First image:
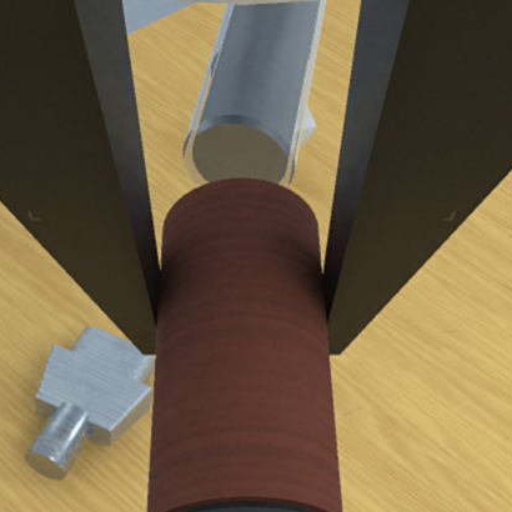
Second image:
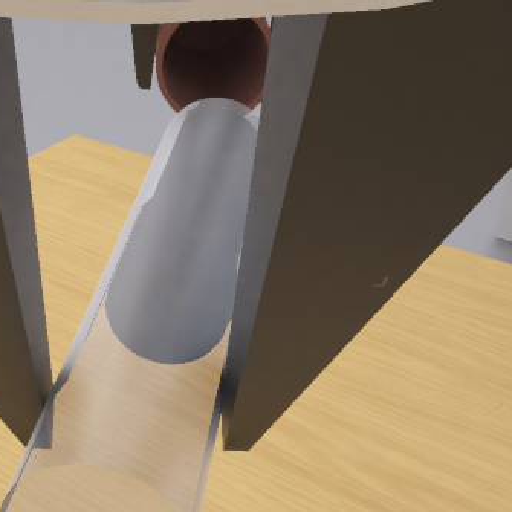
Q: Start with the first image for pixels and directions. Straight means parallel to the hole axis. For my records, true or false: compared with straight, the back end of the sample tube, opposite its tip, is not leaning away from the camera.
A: False

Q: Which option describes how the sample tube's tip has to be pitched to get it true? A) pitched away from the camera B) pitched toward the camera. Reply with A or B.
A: A

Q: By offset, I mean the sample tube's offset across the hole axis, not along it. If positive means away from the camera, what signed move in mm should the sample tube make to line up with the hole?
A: -8.3 mm

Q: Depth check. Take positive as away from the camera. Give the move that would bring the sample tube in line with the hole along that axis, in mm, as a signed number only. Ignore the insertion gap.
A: -8.3

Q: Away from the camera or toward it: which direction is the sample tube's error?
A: Away from the camera.

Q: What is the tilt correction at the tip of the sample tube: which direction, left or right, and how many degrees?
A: Right, 10°

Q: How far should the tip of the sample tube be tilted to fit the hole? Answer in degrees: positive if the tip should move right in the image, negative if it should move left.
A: +10°

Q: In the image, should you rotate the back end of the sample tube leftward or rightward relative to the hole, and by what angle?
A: Leftward, 10°
